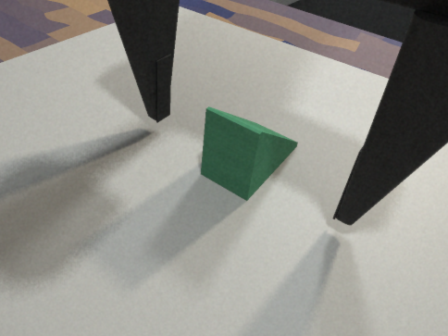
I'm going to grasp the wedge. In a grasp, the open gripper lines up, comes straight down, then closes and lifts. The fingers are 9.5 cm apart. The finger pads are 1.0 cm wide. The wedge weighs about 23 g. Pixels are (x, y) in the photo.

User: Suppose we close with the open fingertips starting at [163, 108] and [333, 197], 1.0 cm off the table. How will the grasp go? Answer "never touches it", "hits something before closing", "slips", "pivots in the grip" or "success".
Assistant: success
